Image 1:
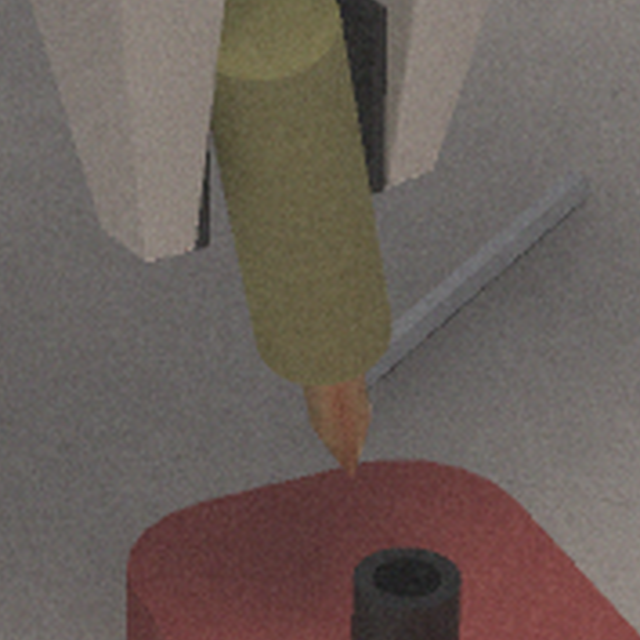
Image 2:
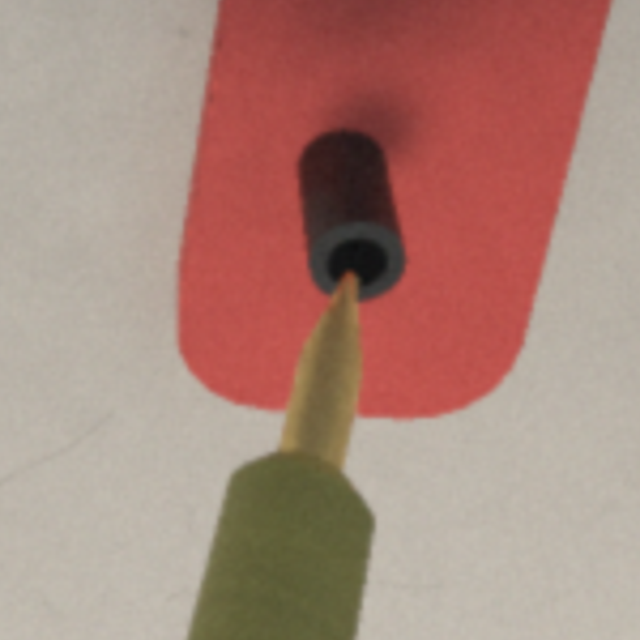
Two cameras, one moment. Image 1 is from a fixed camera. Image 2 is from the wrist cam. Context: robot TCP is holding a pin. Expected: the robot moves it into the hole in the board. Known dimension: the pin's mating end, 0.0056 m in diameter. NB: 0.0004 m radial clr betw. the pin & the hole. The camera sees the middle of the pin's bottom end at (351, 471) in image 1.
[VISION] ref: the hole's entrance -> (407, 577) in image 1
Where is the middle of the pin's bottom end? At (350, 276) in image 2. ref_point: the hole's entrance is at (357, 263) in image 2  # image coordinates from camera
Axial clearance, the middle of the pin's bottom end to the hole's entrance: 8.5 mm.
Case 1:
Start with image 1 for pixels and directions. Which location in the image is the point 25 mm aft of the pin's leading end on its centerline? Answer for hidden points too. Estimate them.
(317, 298)

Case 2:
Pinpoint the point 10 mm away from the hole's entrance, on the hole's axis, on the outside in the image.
(410, 486)

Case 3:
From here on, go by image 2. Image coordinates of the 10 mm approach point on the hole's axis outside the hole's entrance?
(370, 345)

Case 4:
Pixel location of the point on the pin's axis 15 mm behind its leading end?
(315, 437)

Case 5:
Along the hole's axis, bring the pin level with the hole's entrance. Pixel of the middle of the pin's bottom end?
(340, 209)

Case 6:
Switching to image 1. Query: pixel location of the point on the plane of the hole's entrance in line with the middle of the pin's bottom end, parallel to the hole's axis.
(348, 549)

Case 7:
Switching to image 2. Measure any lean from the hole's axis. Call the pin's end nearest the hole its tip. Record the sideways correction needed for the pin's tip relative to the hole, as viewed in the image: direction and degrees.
Left, 19°

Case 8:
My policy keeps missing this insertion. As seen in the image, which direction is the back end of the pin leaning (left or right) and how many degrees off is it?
Left, 19 degrees

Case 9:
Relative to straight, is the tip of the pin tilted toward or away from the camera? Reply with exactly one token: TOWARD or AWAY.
TOWARD

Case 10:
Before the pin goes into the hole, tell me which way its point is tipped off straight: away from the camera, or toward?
Toward

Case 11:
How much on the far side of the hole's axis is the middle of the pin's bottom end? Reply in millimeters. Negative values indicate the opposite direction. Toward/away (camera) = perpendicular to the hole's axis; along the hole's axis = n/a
-6.8

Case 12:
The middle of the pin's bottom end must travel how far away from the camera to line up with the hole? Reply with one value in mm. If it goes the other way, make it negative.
6.8

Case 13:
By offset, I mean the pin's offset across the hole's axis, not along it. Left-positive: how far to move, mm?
-0.9 mm

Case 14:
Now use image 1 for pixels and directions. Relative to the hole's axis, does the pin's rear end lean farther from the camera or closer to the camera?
Closer

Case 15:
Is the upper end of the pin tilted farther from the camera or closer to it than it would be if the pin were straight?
closer
